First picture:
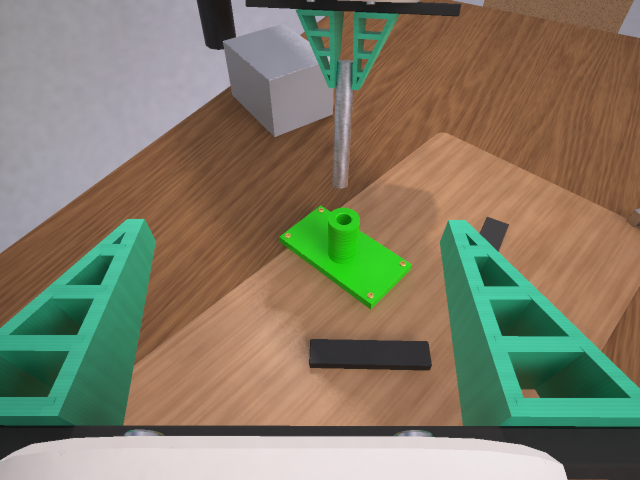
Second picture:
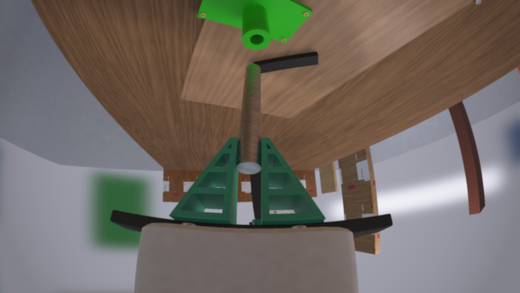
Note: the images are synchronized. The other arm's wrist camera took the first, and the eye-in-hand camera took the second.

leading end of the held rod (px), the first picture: [339, 185]
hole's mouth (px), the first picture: [343, 218]
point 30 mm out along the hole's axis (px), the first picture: [345, 190]
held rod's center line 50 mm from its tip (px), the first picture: [343, 116]
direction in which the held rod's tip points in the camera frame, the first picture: [-0.03, 0.87, 0.50]
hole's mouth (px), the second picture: [256, 40]
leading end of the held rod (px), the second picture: [253, 70]
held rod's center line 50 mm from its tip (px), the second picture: [250, 116]
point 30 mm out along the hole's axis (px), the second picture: [258, 65]
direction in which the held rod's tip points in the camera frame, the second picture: [0.00, -0.81, 0.58]
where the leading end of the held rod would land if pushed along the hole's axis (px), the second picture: [251, 40]
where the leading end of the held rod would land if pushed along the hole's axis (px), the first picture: [338, 218]

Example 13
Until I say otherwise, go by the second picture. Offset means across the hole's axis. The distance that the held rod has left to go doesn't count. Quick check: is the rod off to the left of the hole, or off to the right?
It's off to the left.

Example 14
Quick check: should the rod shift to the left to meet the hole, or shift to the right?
It should shift to the right.

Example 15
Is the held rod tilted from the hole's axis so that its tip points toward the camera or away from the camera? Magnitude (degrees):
away, 19.0°

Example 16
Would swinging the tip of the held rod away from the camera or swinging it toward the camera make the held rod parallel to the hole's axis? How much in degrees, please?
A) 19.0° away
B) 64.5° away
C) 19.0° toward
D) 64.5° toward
C

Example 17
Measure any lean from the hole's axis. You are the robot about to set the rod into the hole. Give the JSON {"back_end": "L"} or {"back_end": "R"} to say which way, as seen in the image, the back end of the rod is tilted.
{"back_end": "L"}

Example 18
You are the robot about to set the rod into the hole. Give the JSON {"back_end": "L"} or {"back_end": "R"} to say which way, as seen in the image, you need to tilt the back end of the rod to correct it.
{"back_end": "R"}
